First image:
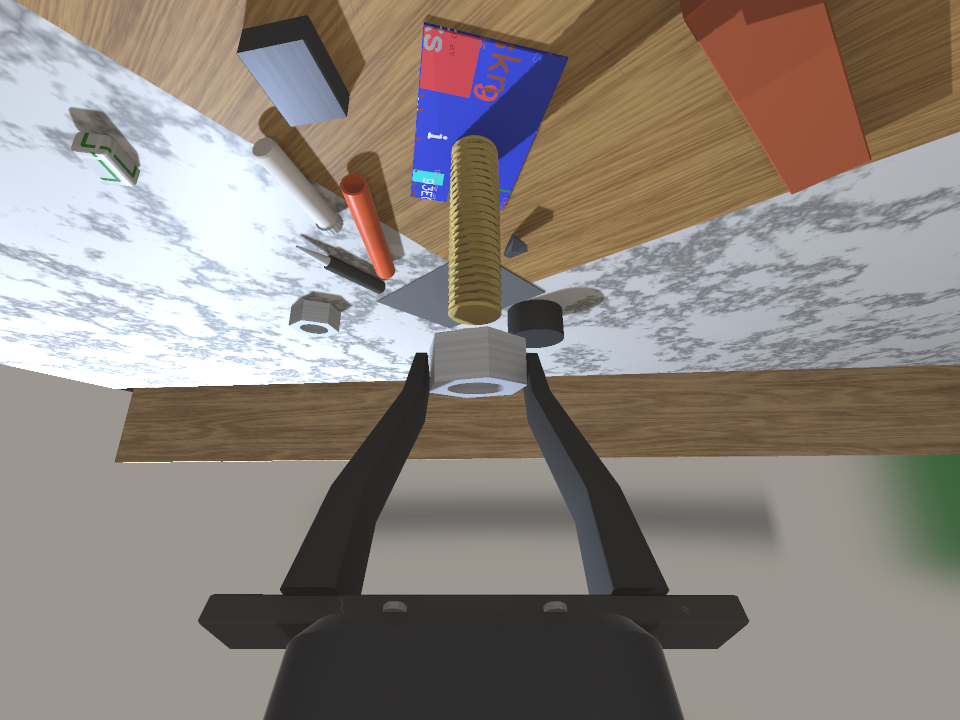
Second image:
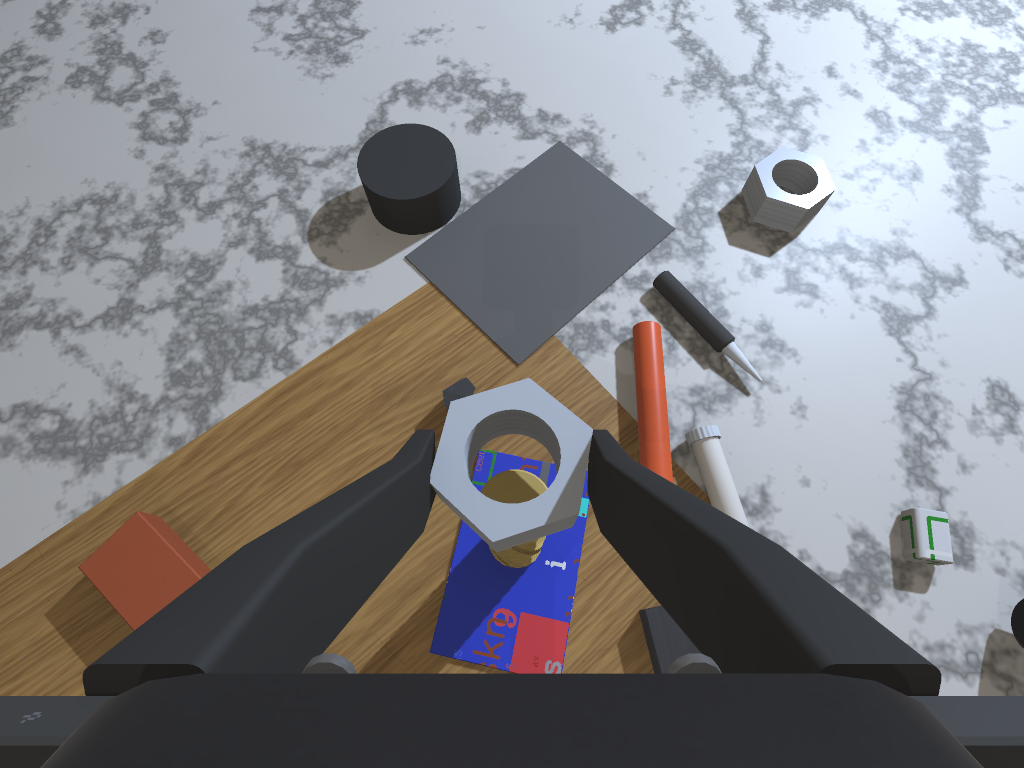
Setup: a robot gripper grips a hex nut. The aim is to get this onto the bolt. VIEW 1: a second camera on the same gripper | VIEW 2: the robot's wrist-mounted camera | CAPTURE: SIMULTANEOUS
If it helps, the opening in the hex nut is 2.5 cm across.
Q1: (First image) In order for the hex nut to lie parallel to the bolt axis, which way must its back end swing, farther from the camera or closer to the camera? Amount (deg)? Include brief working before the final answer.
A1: If it were straight, the hex nut would be seen about 71° from end-on
It's seen about 72° from end-on
Its back end leans 72 - 71 = 1° farther from the camera, so its leading end points closer to the camera
So: 1° closer

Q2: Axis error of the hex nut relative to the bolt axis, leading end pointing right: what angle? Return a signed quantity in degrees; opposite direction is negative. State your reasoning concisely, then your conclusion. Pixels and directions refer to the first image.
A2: Leading end at [475, 343]
20 mm back along its center line: [476, 387]
If it were straight, that would be at [475, 387]
The difference has a component of 0.5 px right
At about 2.34 px/mm, that's 0.5 / 2.34 = 0.2 mm
Its back end leans asin(0.2 / 20) = 1° that way, so its leading end points left
So: -1

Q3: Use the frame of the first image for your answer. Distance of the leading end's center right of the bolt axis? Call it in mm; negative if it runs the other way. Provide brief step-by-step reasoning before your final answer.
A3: Leading end at [475, 343], bolt at [474, 315]
Gap along the axis ≈ 10.1 mm
Pushed straight on, it lands at [475, 322]
Its miss has a component of 0.9 px right
Scale that way ≈ 2.27 px/mm
Offset = 0.9 / 2.27 = 0.4 mm
So: +0.4

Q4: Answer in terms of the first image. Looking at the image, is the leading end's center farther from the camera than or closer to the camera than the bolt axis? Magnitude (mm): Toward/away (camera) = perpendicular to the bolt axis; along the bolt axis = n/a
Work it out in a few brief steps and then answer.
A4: Leading end at [475, 343], bolt at [474, 315]
Gap along the axis ≈ 10.1 mm
Pushed straight on, it lands at [475, 322]
Its miss has a component of 6.4 px farther from the camera
Scale that way ≈ 0.89 px/mm
Offset = 6.4 / 0.89 = 7.2 mm
So: 7.2 mm farther
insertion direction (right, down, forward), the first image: [-0.01, -0.96, 0.29]
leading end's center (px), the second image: [513, 474]
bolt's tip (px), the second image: [515, 506]
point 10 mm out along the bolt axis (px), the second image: [514, 500]
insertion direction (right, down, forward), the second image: [0.01, 0.38, 0.92]
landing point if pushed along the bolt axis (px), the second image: [513, 482]

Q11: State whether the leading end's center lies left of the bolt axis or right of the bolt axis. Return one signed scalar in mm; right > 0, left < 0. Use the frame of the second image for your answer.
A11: -0.4
